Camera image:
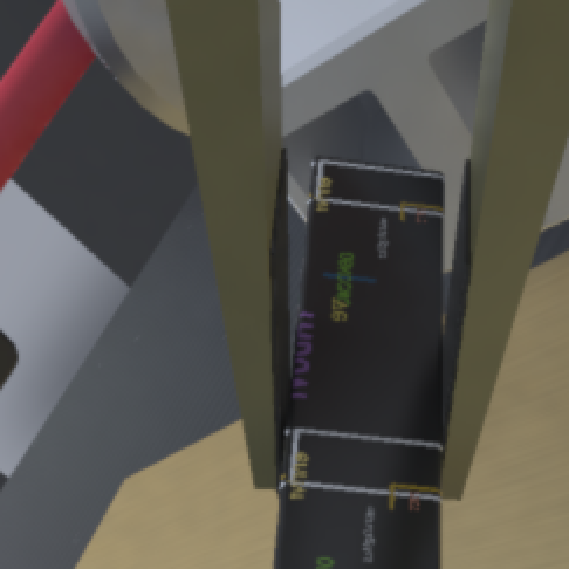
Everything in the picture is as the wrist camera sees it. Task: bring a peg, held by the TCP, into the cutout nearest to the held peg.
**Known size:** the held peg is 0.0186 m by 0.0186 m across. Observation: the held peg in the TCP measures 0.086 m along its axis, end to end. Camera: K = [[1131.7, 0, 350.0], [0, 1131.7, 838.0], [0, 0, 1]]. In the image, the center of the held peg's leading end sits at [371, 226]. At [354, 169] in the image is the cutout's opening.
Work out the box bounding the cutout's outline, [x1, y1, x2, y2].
[268, 86, 438, 241]

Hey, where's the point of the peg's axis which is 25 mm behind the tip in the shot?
[365, 343]

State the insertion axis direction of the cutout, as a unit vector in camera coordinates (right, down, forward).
[0.18, -0.92, 0.36]

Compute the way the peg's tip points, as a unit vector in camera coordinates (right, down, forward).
[0.04, -0.89, 0.46]

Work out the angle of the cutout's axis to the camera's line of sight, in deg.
39°

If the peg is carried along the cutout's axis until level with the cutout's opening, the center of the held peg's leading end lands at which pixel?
[388, 153]

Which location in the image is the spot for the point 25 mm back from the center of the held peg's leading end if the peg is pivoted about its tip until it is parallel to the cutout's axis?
[340, 357]

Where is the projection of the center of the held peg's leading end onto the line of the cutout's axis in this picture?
[336, 241]

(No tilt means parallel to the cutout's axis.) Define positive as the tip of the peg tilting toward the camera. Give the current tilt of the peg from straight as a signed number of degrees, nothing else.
-8

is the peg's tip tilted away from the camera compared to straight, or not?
yes

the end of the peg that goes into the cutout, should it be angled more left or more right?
right

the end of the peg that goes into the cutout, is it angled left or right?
left

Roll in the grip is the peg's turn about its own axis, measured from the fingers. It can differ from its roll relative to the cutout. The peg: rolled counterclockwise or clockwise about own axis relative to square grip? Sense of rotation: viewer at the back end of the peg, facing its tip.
clockwise

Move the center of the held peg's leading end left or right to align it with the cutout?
left

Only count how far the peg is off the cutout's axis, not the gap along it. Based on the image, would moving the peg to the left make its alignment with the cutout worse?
No

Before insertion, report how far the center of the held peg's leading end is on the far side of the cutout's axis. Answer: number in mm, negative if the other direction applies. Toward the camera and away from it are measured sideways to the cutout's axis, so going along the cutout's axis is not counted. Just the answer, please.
-4

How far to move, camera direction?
4 mm away from the camera.

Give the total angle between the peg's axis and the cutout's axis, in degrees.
10°
